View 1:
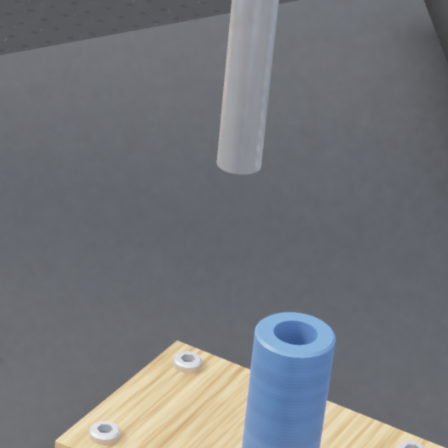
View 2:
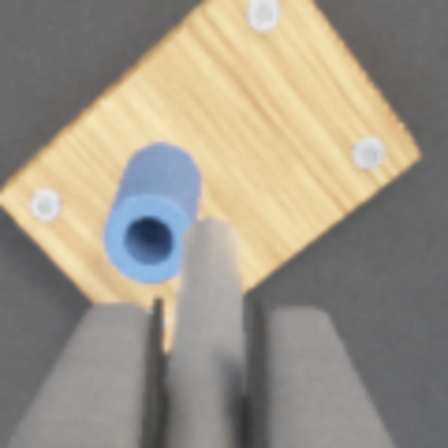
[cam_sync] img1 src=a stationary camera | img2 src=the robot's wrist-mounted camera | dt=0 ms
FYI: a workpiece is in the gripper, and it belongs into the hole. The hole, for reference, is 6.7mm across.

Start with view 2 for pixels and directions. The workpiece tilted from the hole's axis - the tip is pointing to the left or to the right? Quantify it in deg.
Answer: Left, 1°
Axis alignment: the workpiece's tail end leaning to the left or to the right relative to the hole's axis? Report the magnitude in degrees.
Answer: Right, 1°
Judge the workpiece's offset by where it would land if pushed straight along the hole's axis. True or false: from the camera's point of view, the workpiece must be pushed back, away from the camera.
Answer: True
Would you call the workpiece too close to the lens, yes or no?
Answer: Yes
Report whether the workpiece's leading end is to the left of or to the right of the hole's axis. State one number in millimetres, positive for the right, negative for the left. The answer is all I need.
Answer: 7.3
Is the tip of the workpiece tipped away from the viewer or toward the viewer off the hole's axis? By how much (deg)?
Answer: 0°
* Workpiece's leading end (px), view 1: (239, 164)
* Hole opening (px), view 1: (295, 332)
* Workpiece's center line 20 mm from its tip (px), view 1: (251, 35)
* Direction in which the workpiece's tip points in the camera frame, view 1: [-0.11, 0.88, 0.47]
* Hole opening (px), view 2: (148, 241)
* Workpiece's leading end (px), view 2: (210, 246)
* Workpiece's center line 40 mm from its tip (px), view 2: (204, 430)
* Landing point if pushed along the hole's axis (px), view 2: (216, 178)
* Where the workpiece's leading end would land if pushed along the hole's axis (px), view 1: (224, 307)
